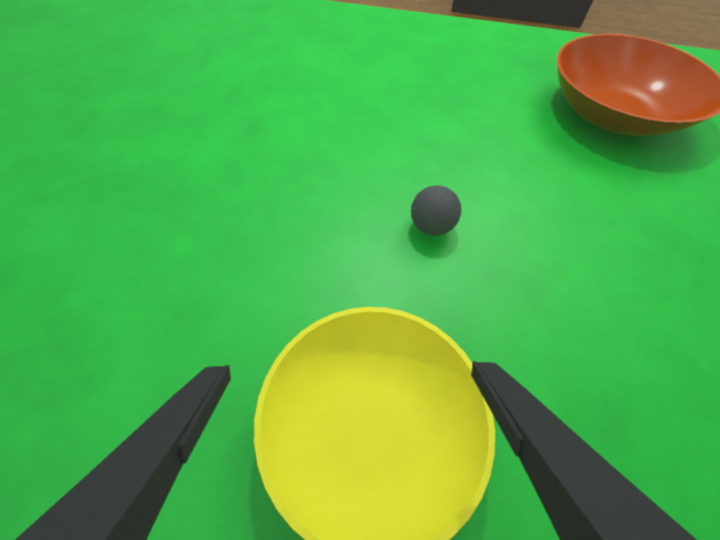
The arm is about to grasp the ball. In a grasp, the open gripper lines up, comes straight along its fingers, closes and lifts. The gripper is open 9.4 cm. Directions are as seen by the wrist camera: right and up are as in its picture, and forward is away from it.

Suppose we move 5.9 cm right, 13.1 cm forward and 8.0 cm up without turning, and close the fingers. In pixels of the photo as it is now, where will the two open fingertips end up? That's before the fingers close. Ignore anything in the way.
(371, 216) and (495, 215)

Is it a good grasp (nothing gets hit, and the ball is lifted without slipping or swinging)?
Yes.

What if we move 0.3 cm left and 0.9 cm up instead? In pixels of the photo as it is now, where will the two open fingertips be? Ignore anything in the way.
(222, 348) and (463, 345)

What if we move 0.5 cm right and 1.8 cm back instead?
(224, 386) and (500, 382)

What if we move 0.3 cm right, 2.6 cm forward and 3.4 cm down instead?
(257, 429) and (460, 425)

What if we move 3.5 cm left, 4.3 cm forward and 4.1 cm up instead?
(191, 266) and (377, 264)

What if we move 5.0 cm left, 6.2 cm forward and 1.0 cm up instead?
(180, 322) and (348, 320)

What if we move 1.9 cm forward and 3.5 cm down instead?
(246, 437) and (458, 433)

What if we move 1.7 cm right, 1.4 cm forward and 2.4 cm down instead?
(281, 419) and (500, 415)
